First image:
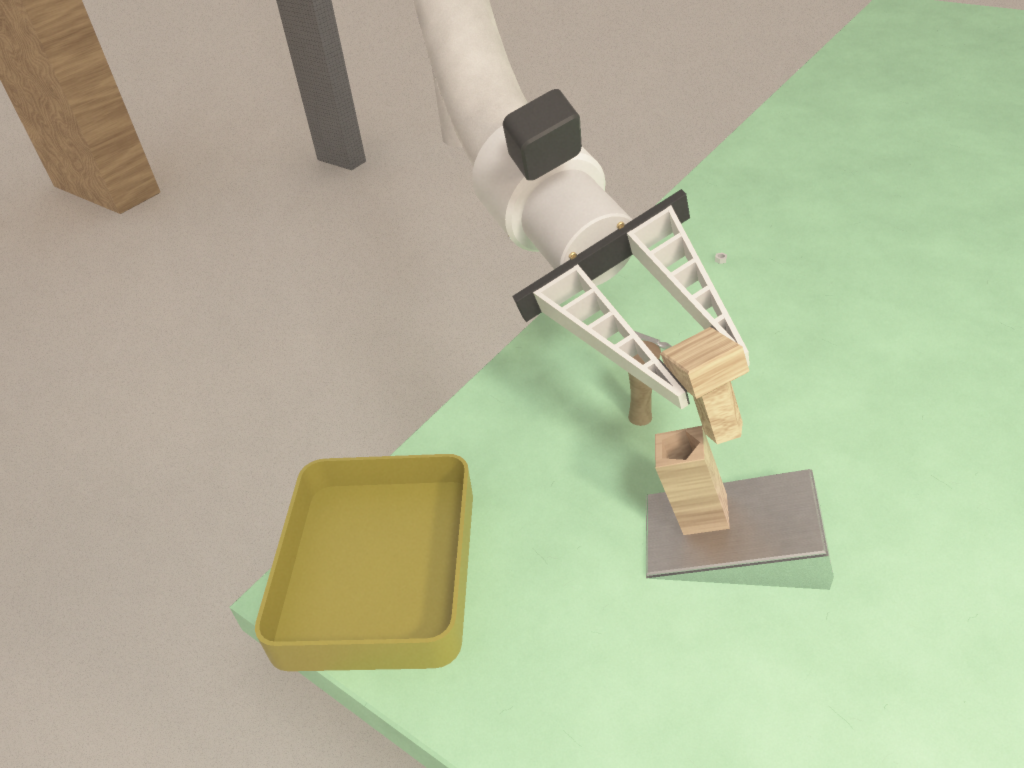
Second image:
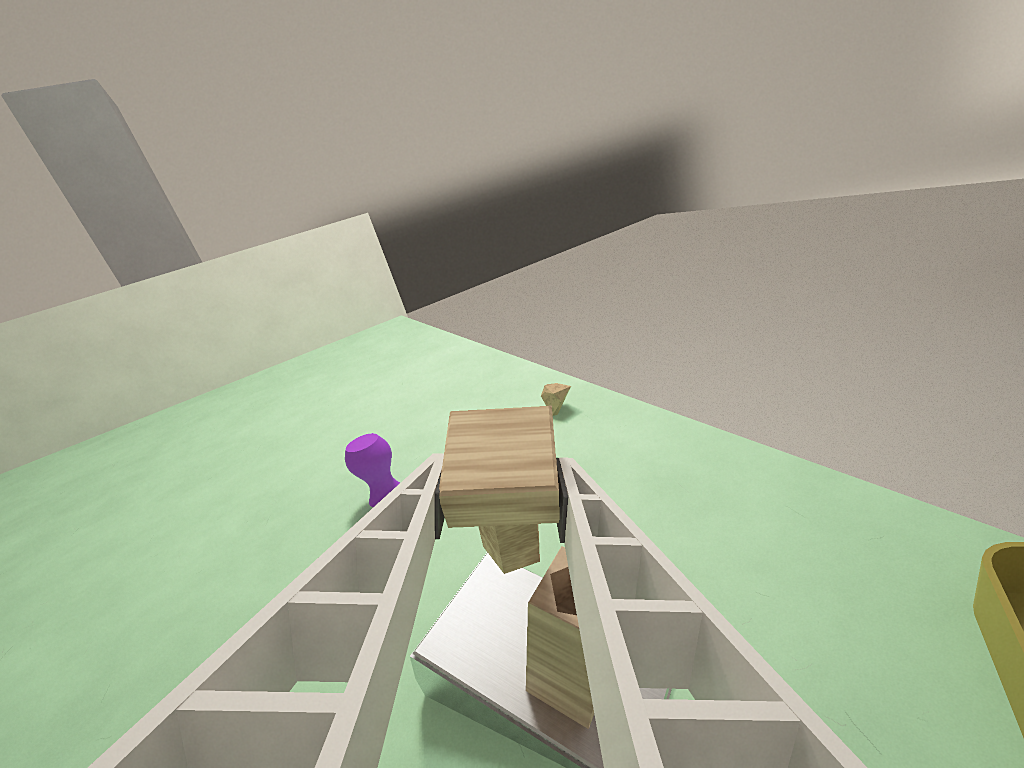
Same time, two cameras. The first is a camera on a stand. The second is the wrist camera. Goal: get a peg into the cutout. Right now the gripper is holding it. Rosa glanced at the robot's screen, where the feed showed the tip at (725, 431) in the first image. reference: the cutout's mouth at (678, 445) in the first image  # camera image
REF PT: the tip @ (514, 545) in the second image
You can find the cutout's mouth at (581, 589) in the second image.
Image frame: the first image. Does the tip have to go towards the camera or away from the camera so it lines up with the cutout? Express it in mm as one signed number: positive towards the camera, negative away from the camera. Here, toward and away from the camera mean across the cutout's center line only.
-5.9

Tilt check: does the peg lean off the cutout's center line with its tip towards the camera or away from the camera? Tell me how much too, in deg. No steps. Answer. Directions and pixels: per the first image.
Towards, 9°

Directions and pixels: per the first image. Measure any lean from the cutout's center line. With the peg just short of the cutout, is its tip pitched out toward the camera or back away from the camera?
Out toward the camera
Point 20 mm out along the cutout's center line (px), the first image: (669, 421)
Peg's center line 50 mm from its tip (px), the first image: (702, 356)
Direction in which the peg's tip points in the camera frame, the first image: [0.36, 0.81, 0.46]
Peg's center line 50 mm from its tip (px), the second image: (500, 456)
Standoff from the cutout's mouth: 5.4 mm
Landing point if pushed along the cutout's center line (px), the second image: (514, 555)
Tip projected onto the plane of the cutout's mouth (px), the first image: (727, 438)
